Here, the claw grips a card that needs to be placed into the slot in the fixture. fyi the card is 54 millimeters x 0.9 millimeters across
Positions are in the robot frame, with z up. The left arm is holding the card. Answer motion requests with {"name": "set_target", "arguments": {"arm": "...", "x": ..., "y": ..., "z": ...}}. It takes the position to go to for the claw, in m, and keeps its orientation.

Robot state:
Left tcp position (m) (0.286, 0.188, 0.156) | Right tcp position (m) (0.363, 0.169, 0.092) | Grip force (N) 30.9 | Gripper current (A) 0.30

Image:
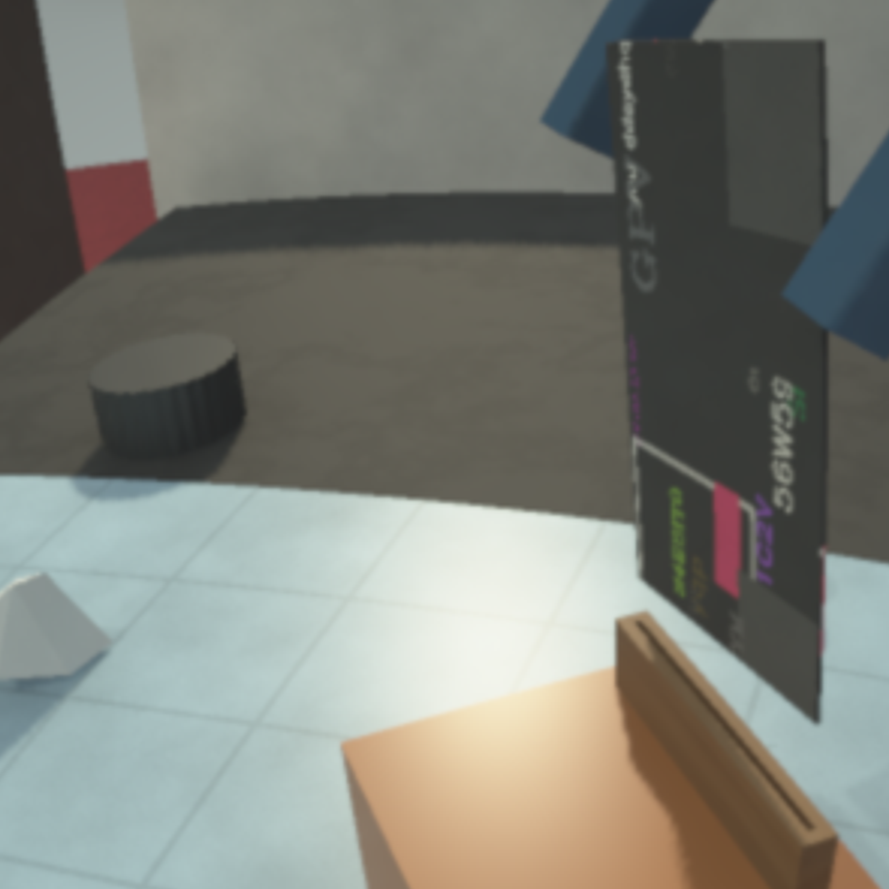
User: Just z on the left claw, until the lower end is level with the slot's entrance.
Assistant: {"name": "set_target", "arguments": {"arm": "left", "x": 0.286, "y": 0.188, "z": 0.147}}
